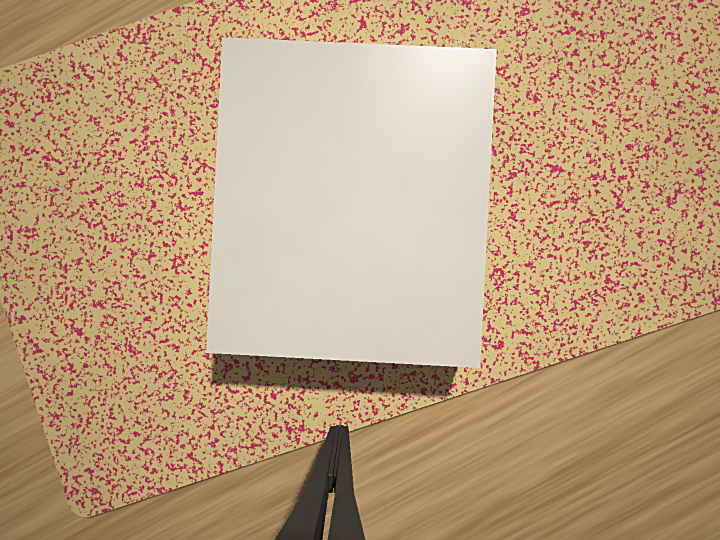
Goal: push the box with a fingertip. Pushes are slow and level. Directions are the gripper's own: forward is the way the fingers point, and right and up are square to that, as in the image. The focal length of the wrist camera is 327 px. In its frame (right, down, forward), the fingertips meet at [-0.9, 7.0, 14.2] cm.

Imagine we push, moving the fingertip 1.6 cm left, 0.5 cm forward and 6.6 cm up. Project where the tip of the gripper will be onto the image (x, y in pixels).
[304, 278]

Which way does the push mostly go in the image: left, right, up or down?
up

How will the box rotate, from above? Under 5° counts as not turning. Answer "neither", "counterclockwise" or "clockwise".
clockwise

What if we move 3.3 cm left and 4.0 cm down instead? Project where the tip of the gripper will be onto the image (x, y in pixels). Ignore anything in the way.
[266, 516]

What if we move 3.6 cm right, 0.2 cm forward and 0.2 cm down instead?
[422, 434]

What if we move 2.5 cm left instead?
[280, 431]
